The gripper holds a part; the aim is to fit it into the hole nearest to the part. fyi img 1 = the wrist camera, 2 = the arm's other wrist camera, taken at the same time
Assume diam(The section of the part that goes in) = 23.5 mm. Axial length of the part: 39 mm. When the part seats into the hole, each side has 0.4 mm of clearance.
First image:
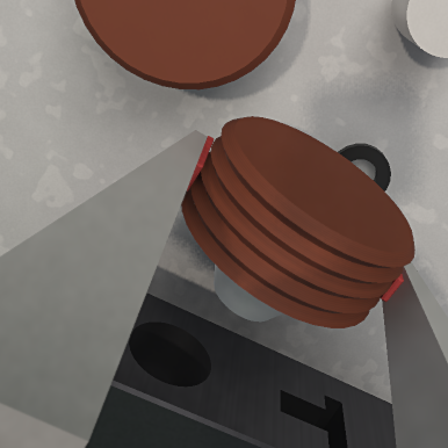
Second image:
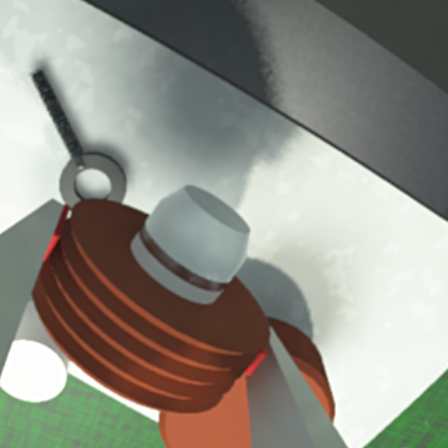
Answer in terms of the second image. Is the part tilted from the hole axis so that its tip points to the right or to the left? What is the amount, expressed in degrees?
2 degrees right
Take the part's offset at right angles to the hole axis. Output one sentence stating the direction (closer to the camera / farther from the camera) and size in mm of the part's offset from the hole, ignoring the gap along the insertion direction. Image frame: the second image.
The part is 6.0 mm closer to the camera.
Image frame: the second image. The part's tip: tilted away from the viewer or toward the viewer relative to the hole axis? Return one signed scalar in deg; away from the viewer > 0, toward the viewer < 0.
+4
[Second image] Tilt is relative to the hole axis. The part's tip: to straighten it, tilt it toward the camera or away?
Toward, by 4°.
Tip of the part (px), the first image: (244, 295)
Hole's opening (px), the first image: (171, 352)
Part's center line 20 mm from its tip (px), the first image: (285, 238)
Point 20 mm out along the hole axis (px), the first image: (204, 296)
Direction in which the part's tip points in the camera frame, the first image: [-0.55, 0.78, 0.30]
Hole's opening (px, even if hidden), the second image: (313, 121)
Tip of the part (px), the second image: (218, 208)
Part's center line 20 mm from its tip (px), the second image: (169, 276)
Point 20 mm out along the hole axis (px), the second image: (264, 193)
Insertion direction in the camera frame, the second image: [0.51, -0.78, -0.36]
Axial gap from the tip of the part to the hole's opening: 27.3 mm
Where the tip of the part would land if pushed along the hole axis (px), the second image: (285, 106)
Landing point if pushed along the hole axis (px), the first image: (196, 373)
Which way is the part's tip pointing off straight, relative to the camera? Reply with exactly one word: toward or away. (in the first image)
away
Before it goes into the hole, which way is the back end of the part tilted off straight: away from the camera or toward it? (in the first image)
The back end is tilted 3° toward the camera.
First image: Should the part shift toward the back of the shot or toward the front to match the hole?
Toward the back
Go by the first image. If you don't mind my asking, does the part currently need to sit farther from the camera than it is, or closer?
farther
